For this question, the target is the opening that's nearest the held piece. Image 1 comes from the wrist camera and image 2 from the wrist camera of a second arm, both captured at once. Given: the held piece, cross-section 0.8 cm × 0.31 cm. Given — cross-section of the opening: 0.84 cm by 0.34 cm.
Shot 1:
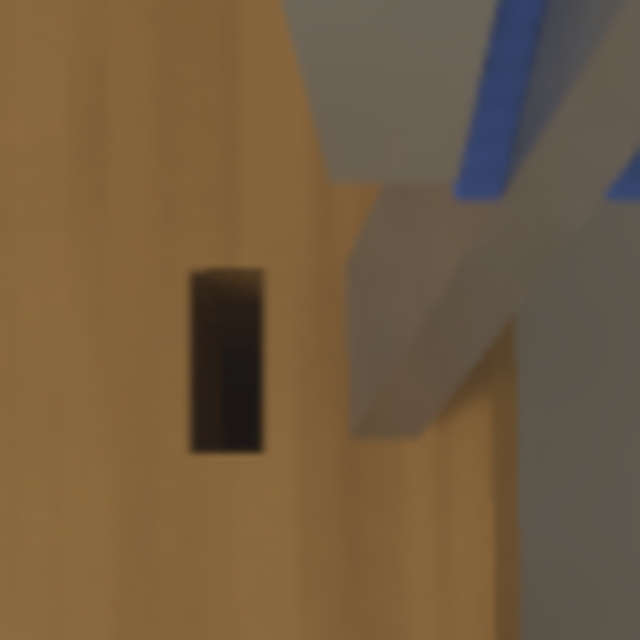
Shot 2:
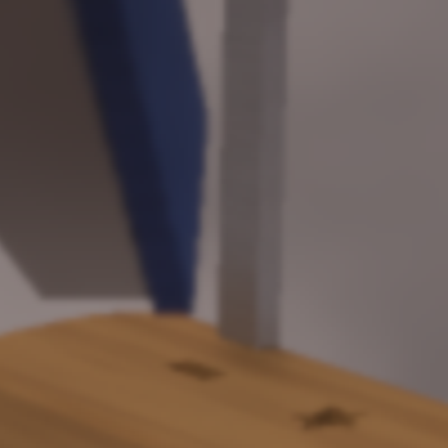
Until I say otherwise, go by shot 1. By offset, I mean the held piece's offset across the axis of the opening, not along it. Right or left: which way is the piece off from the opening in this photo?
It's off to the right.

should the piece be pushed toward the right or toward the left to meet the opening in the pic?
toward the left

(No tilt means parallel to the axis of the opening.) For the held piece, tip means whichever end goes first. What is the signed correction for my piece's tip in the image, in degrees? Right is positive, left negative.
7°

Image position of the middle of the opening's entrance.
(226, 360)

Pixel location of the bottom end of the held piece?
(381, 350)

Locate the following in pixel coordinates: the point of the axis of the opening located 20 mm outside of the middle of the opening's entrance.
(195, 284)

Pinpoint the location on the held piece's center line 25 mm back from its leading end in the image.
(448, 238)

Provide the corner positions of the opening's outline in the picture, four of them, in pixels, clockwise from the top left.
(187, 269), (264, 267), (266, 453), (188, 454)

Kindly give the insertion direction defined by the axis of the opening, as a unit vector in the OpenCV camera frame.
[0.12, 0.12, 0.98]

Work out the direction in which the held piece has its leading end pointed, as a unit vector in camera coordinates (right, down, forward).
[0.00, 0.14, 0.99]

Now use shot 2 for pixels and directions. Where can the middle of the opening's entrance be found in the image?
(196, 370)

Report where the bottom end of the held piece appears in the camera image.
(248, 343)

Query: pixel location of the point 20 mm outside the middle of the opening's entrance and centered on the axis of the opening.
(181, 190)

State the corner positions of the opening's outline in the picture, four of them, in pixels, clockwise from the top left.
(162, 366), (189, 359), (230, 374), (203, 380)

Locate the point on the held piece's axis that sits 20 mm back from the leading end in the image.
(252, 162)

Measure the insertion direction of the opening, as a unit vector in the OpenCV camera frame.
[0.04, 0.95, 0.32]

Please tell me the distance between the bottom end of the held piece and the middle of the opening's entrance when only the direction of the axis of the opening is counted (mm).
1.6

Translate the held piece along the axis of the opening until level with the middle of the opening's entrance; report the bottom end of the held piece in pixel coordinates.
(249, 357)

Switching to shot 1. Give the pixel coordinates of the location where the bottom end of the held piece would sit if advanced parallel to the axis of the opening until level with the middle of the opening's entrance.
(382, 356)

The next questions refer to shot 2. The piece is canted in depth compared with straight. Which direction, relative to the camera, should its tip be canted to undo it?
Away from the camera

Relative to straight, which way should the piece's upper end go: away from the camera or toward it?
Its upper end should go toward the camera.
